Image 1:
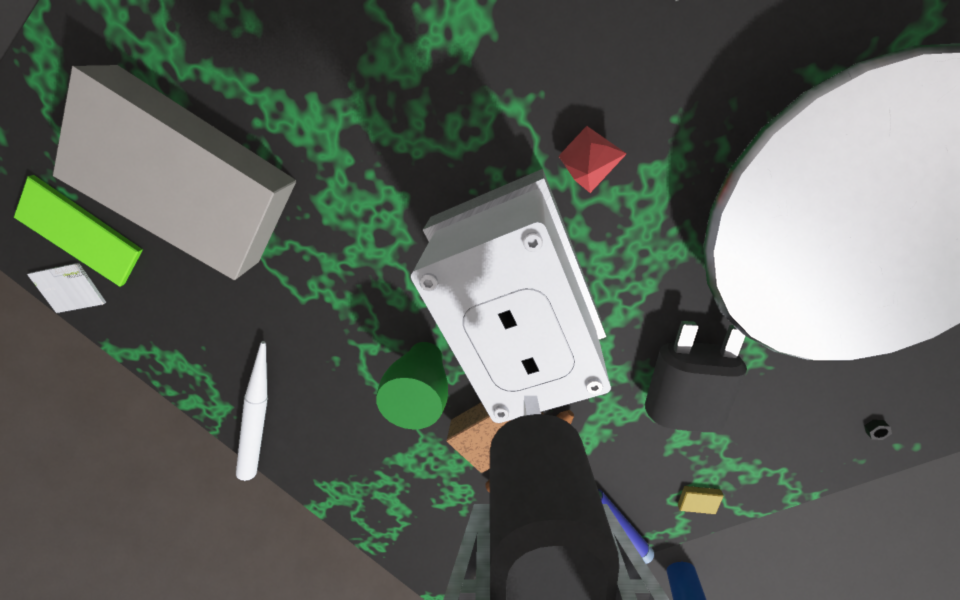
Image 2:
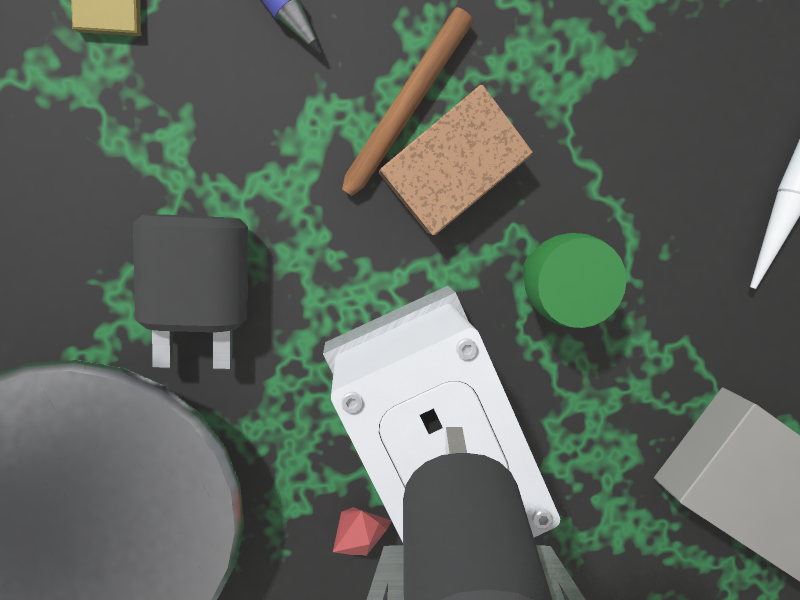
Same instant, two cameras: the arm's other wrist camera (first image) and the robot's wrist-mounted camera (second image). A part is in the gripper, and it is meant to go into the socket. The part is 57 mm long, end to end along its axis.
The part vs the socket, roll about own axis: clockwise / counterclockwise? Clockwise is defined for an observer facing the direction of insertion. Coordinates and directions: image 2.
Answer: clockwise
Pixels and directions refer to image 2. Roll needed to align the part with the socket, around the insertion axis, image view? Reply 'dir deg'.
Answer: ccw 24
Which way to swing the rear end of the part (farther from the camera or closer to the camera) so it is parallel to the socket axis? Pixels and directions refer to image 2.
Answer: closer
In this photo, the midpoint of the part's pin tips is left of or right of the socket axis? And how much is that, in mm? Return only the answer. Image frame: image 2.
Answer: 0.4 mm left
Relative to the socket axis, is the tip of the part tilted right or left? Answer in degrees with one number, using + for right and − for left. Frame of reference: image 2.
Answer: 8
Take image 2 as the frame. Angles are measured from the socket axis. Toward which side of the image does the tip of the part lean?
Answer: Right
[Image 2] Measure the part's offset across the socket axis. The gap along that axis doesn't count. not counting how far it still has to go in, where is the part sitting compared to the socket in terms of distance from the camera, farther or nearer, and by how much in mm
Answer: nearer, 11.0 mm
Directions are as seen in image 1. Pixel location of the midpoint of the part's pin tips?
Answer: [528, 434]
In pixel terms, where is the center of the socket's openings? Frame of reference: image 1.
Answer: [519, 343]
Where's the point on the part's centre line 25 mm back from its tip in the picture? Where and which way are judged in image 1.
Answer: [537, 492]
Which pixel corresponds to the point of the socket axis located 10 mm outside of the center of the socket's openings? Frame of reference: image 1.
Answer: [518, 359]
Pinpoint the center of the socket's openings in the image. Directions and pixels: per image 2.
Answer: [445, 451]
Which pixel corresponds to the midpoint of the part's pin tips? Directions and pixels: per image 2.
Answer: [452, 474]
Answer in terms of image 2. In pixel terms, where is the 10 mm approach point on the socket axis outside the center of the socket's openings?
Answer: [450, 465]
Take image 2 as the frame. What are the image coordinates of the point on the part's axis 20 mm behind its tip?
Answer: [460, 532]
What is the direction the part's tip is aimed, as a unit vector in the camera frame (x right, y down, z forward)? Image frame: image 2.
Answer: [0.00, -0.32, 0.95]
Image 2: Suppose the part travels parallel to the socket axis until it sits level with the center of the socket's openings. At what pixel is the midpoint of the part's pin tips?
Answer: [432, 420]
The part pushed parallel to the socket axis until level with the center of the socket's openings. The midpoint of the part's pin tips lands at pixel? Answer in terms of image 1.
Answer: [529, 366]
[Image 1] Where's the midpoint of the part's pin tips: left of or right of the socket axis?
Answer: right
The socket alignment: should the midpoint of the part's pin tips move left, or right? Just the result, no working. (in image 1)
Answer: left
